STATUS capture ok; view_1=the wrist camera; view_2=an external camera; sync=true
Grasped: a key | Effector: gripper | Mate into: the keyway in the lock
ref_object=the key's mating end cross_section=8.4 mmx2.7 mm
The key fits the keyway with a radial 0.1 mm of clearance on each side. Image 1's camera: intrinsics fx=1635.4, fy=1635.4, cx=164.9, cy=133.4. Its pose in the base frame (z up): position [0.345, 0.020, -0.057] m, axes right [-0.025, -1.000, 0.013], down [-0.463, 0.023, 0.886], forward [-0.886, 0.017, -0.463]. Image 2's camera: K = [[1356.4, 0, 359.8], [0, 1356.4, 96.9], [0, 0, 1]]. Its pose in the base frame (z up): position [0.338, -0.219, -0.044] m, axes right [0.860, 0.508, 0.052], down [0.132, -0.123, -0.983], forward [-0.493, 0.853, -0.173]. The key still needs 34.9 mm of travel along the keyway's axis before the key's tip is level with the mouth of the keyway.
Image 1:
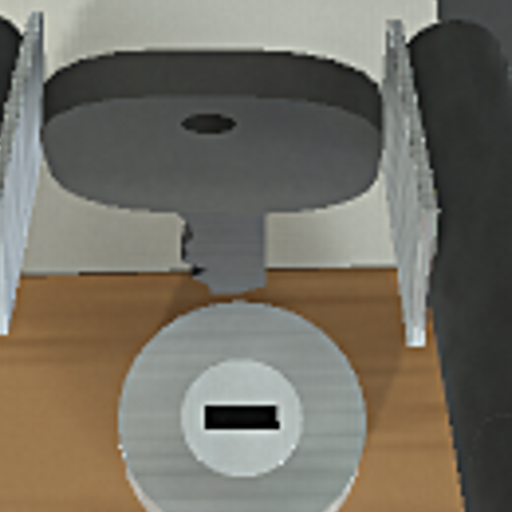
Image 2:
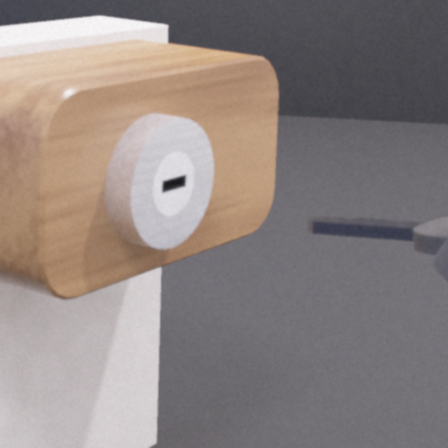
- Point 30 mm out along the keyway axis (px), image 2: [286, 206]
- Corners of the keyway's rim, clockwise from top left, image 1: [204, 406], [277, 404], [279, 428], [205, 430]
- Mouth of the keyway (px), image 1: [241, 417]
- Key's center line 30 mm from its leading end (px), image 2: [438, 232]
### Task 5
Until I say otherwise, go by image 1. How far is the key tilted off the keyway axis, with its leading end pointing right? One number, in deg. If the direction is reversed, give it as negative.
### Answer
1
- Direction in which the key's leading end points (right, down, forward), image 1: [0.06, 0.36, 0.93]
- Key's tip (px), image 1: [224, 280]
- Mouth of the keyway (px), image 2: [174, 183]
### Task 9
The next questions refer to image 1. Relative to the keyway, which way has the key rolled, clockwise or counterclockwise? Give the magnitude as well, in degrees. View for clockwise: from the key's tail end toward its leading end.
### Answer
Clockwise, 3°
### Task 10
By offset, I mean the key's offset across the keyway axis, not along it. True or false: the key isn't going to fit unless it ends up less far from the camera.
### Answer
True
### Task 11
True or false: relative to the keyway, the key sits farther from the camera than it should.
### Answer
True
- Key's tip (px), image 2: [310, 223]
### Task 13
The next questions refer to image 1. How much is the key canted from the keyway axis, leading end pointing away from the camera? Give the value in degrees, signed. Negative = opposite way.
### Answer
7
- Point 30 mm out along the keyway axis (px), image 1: [246, 327]
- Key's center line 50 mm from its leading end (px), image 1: [208, 91]
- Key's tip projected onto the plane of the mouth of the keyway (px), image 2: [179, 195]
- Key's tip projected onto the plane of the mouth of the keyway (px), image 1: [222, 392]
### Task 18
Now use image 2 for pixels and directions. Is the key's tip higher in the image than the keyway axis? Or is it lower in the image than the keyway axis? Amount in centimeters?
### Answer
Lower, 0.24 cm
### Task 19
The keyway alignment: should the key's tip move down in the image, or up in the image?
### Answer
Up
